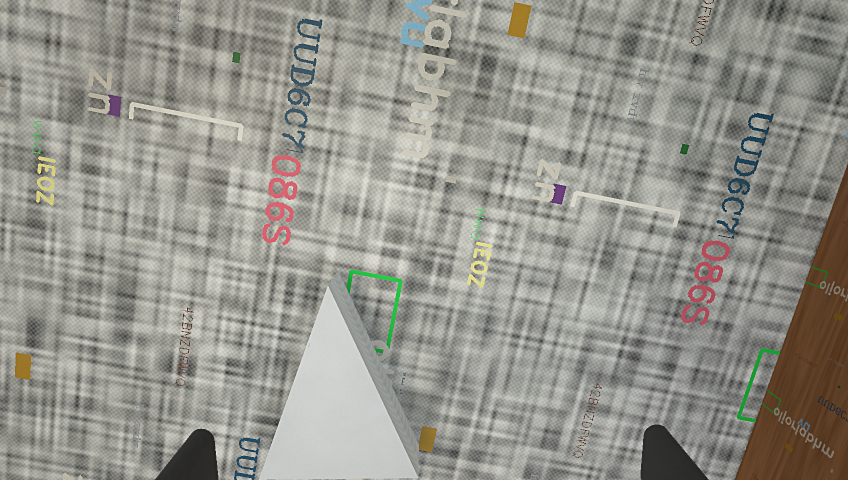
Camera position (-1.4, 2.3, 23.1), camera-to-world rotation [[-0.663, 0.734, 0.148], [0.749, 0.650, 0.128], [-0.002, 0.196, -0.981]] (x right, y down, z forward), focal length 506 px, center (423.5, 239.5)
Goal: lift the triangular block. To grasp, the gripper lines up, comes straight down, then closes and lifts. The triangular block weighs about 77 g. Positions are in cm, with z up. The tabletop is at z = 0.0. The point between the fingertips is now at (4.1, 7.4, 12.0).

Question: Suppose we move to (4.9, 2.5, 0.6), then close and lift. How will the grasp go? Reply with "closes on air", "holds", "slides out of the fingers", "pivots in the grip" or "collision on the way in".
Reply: closes on air

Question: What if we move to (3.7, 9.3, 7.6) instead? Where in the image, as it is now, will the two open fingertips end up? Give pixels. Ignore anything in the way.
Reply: (327, 400) and (634, 397)
